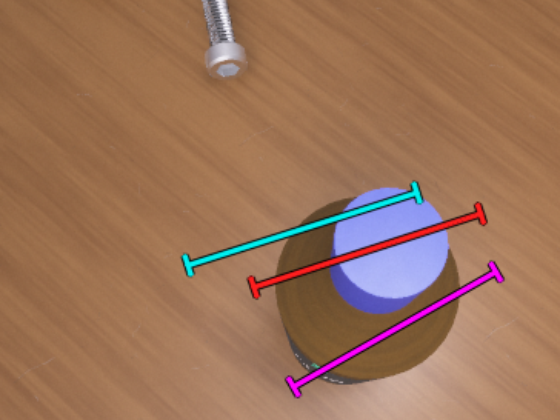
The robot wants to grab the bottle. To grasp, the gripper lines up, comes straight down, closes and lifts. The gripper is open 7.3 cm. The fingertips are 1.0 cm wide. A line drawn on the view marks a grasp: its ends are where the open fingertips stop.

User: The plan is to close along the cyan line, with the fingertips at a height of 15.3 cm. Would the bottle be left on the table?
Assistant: Yes.
